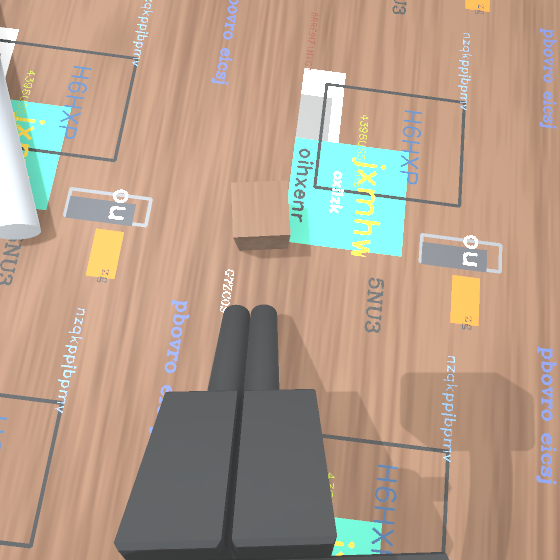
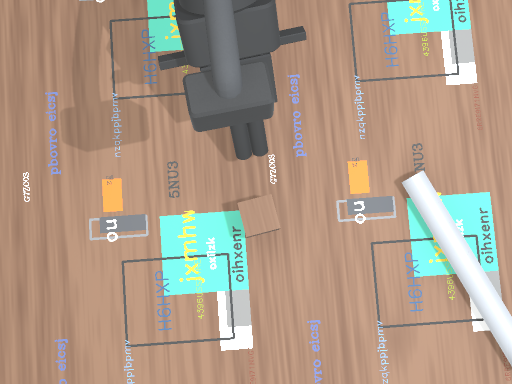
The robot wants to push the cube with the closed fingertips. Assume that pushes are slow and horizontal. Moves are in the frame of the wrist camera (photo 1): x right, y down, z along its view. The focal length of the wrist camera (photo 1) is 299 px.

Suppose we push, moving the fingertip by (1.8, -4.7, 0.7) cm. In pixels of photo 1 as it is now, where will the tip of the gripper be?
(289, 222)

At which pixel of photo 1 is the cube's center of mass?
(261, 218)

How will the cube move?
It slides, and turns counterclockwise by about 30° (seen from above).

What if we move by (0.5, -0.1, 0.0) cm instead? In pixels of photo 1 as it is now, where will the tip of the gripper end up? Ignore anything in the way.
(260, 319)

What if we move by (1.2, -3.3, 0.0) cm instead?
(275, 249)
